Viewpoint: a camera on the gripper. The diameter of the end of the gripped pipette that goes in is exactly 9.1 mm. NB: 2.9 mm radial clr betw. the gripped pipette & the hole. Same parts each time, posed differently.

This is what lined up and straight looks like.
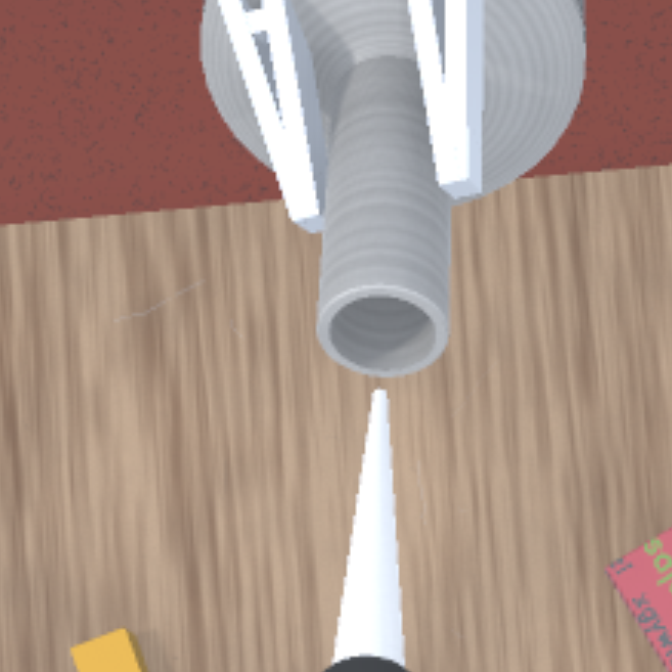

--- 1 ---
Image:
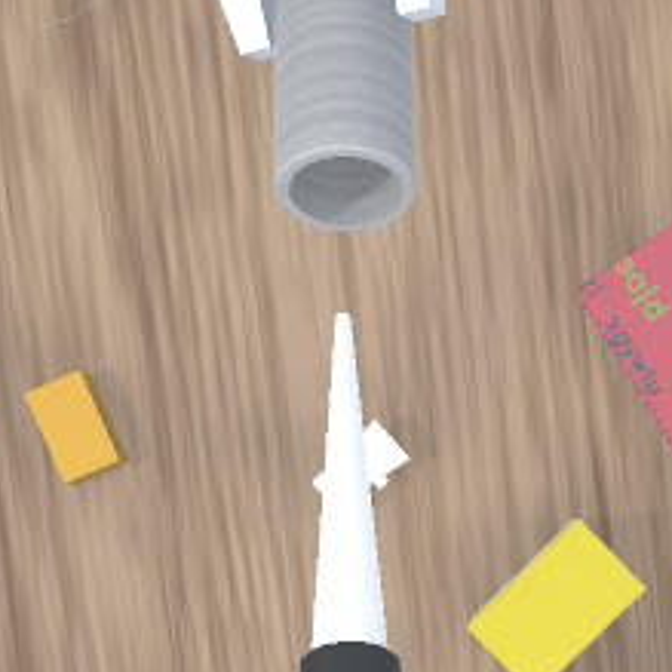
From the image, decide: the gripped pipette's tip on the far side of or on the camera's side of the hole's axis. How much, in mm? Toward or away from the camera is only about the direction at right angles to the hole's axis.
camera's side, 1.5 mm

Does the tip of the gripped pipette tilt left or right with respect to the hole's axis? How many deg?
0°
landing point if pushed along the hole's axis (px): (341,185)
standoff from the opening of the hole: 19.2 mm

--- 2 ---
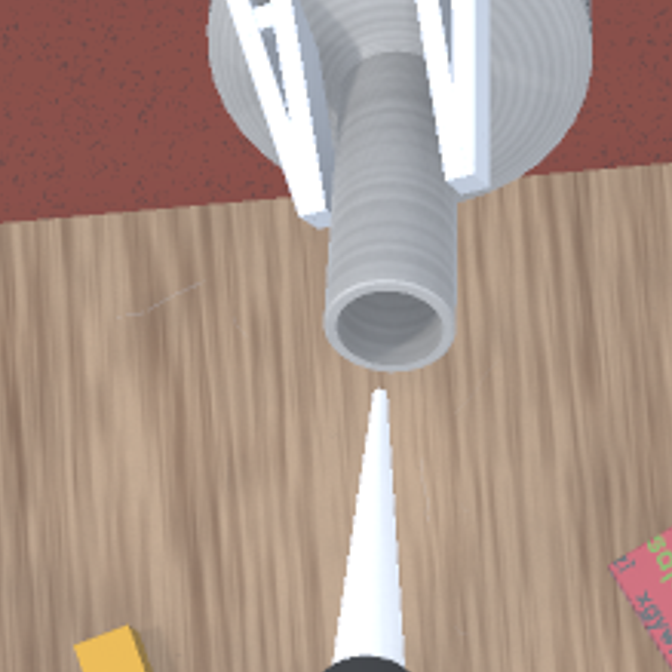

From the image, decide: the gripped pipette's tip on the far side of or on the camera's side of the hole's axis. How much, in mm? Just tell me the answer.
far side, 0.1 mm

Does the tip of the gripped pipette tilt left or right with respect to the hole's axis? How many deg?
0°
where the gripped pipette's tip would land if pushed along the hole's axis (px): (383,329)
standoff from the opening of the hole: 11.5 mm

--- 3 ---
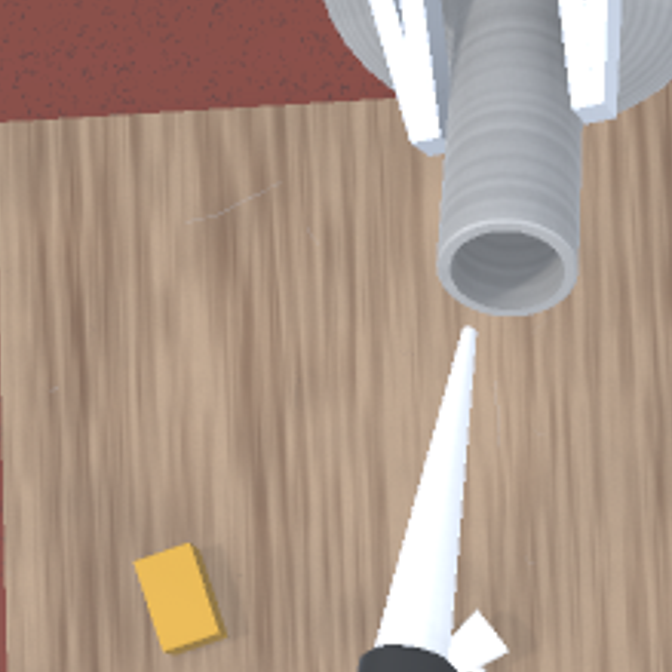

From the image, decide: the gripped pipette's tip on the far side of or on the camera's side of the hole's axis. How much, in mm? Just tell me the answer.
far side, 0.3 mm

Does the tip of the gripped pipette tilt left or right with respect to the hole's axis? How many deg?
right, 6°
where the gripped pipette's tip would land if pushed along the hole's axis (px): (473,270)
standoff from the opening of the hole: 9.8 mm
